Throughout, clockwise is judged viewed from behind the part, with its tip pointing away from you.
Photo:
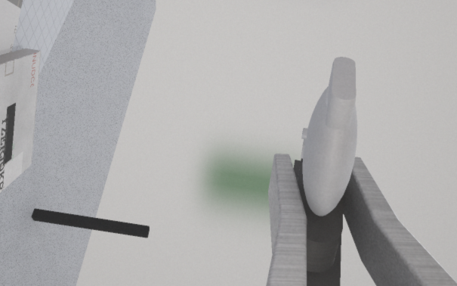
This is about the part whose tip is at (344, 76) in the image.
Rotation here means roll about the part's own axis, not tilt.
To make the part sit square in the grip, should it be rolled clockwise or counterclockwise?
clockwise

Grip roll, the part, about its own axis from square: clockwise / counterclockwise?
counterclockwise

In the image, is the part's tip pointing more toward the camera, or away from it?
toward
